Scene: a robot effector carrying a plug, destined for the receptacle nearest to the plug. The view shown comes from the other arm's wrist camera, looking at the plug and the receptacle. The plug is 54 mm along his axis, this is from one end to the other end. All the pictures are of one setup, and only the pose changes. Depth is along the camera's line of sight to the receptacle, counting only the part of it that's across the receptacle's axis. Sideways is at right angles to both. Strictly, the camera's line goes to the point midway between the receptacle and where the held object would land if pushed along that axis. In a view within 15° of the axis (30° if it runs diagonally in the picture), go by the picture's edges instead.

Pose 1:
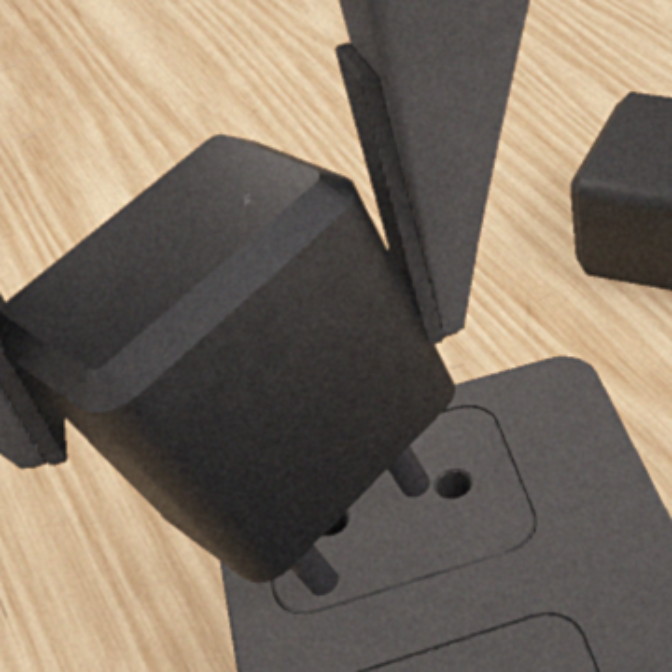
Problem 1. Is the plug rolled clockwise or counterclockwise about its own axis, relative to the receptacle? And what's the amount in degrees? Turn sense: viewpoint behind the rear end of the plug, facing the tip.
Counterclockwise, 31°

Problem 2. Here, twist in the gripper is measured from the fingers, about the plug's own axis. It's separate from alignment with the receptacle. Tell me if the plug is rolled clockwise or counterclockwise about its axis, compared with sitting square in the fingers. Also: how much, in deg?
Counterclockwise, 27°

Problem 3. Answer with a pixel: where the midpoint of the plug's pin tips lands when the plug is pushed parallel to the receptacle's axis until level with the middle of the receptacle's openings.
(378, 551)

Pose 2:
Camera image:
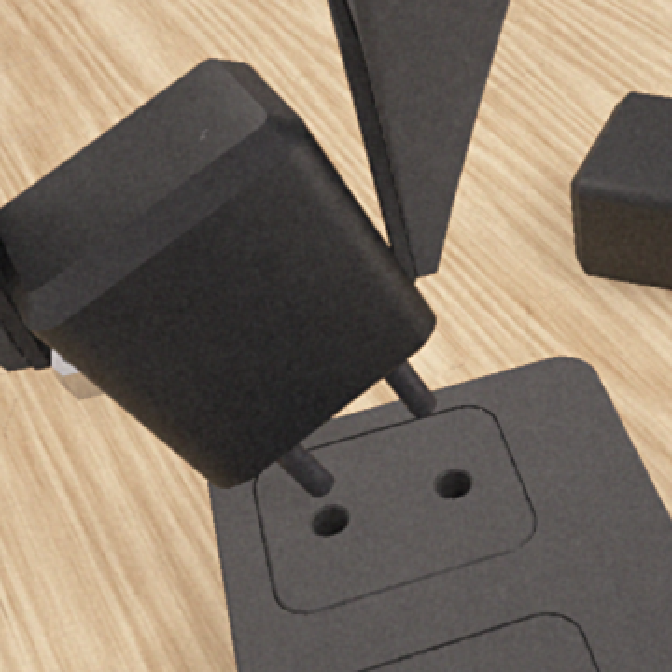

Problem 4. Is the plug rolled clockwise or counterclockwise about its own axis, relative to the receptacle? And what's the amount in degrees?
Counterclockwise, 14°

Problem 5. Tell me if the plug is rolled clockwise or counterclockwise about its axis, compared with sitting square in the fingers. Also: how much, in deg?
Counterclockwise, 17°

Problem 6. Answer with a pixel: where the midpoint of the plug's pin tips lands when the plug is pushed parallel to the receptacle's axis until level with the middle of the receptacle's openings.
(384, 475)

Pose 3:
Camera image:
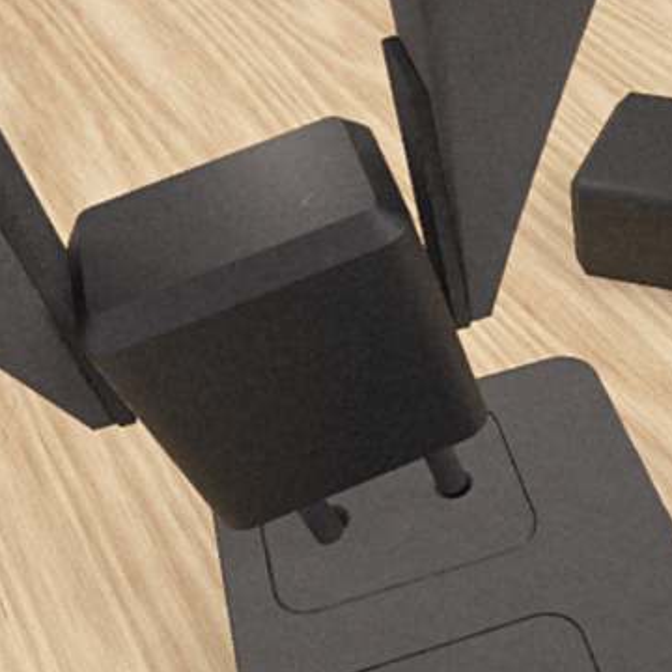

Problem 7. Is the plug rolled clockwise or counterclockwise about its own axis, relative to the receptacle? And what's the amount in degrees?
Counterclockwise, 2°

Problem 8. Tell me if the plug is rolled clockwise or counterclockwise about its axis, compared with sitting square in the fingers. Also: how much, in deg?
0°

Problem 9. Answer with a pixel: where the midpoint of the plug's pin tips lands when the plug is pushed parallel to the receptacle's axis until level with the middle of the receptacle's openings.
(396, 521)

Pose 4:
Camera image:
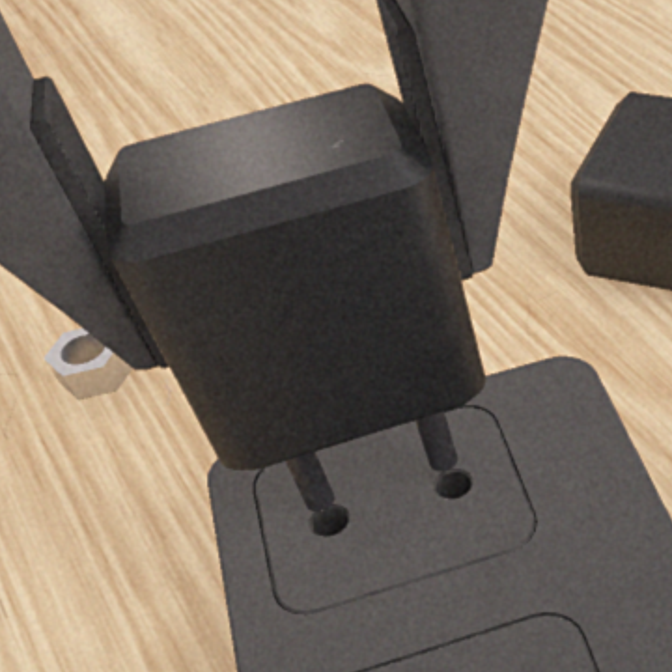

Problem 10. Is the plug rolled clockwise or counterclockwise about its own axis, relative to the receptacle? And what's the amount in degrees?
0°

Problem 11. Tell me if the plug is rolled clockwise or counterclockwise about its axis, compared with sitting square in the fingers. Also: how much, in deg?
0°

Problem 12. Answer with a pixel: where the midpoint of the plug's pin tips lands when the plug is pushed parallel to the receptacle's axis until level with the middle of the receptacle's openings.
(386, 492)

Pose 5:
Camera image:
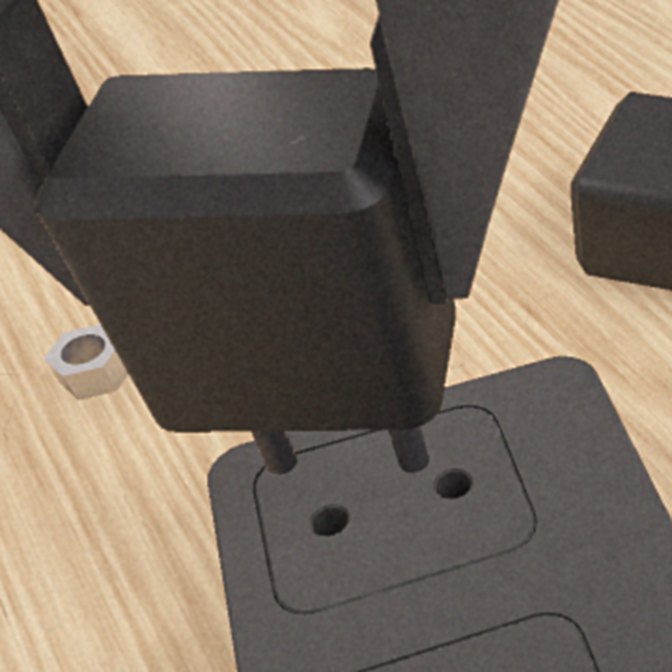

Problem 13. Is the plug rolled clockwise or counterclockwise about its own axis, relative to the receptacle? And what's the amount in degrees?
Clockwise, 21°

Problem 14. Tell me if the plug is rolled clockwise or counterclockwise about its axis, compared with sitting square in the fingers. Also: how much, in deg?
0°

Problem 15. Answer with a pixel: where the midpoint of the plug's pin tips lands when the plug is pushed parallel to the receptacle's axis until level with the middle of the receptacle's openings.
(364, 506)
